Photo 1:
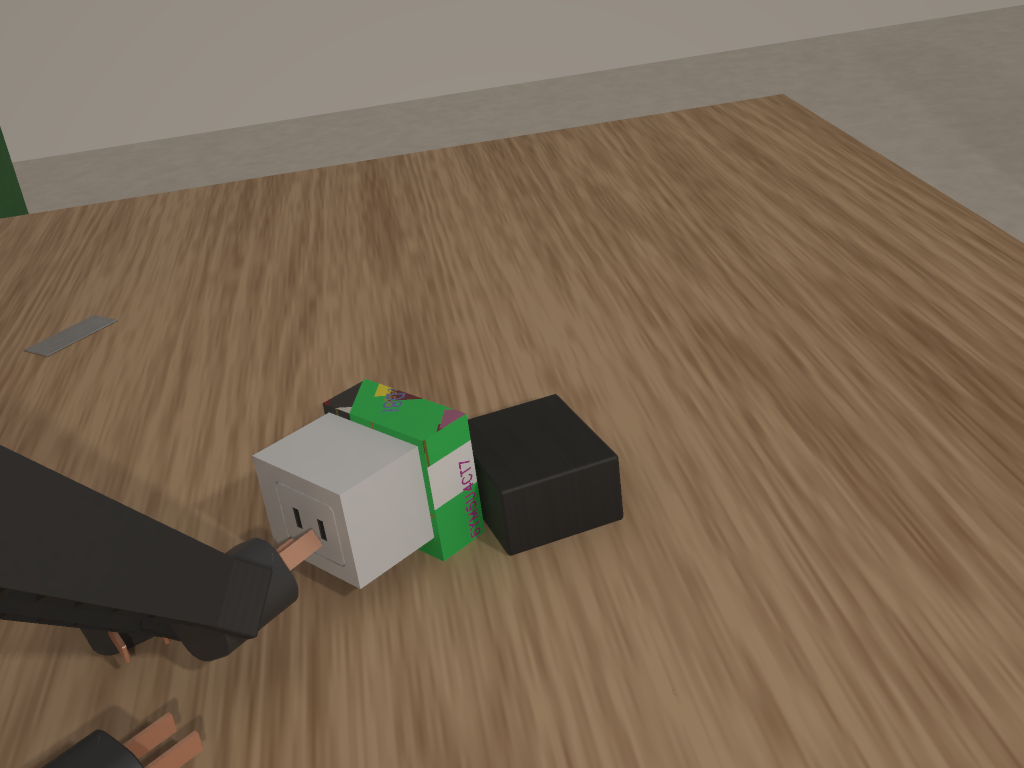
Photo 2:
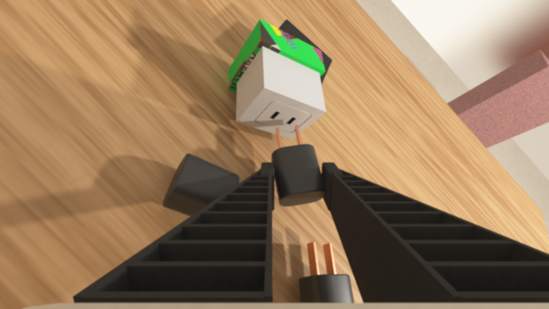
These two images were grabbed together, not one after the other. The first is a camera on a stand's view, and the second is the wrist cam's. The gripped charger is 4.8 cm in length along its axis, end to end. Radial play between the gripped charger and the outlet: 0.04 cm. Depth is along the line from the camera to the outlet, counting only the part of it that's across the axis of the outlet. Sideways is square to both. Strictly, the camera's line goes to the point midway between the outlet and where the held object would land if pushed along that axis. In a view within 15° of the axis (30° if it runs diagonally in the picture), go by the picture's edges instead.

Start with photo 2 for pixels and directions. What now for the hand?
Tilt the gripped charger's rear end 7° left and 4° closer to the camera, pivoting on its tip. Roll it 32° clockwise, as seen from its rear end. Shift the gripped charger 2 mm left and 4 mm closer to the camera. Then guide it straight in.
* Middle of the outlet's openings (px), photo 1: (309, 524)
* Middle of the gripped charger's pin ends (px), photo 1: (306, 541)
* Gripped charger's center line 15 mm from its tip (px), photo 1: (274, 566)
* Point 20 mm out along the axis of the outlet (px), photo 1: (261, 554)
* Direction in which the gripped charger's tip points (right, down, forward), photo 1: [0.56, -0.43, 0.71]
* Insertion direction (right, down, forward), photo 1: [0.66, -0.42, 0.62]
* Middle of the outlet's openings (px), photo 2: (283, 118)
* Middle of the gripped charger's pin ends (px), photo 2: (286, 128)
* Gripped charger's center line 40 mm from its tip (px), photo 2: (299, 185)
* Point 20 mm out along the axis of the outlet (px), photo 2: (285, 144)
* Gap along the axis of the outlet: 5 mm
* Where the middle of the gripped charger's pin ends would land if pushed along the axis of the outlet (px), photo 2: (286, 121)
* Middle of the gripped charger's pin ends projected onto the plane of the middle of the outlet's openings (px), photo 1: (318, 533)
